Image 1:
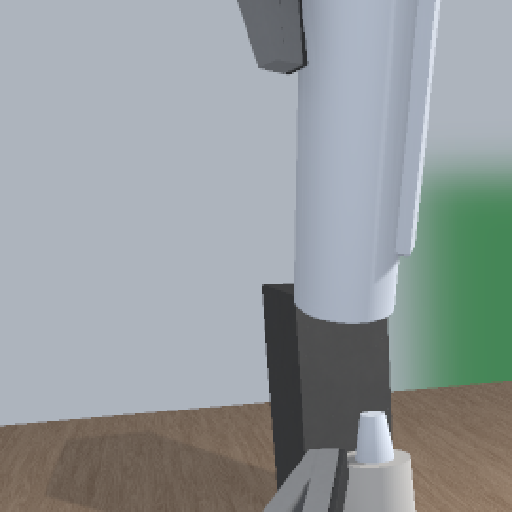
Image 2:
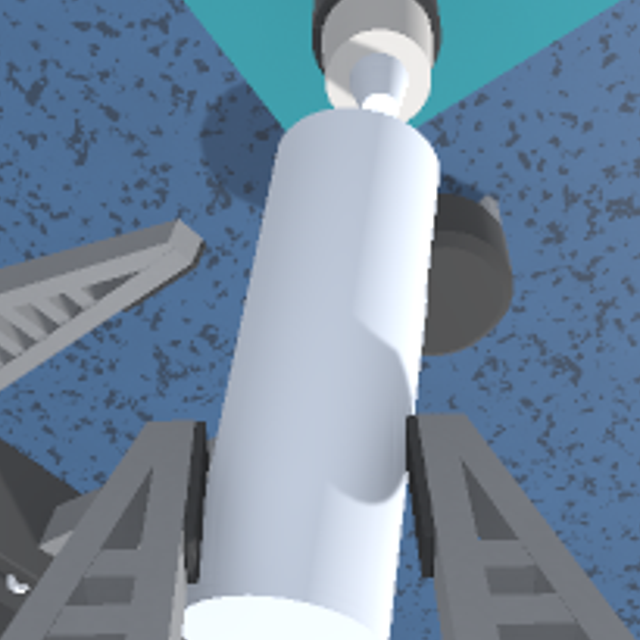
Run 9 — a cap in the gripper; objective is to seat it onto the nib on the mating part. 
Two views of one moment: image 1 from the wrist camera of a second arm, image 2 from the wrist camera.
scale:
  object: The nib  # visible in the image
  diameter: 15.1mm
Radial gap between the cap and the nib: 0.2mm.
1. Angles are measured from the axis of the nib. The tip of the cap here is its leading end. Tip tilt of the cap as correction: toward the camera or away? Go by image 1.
As correction, the tip should be tilted 18° toward the camera.

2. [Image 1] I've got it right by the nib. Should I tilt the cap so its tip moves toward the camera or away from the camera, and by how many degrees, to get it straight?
Tip toward the camera, 18°

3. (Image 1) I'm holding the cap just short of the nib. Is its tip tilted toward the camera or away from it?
Away from the camera.

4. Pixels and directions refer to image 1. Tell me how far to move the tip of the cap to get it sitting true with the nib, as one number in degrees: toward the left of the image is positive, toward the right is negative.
-6°

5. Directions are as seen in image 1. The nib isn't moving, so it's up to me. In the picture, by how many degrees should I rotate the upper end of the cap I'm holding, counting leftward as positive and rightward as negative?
6°

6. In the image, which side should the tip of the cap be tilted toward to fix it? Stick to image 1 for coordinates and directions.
Right

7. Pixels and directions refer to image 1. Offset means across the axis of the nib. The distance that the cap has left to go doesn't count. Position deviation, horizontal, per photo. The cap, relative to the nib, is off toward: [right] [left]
Left

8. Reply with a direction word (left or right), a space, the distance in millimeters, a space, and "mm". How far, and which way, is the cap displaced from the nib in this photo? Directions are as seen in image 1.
left 4.2 mm
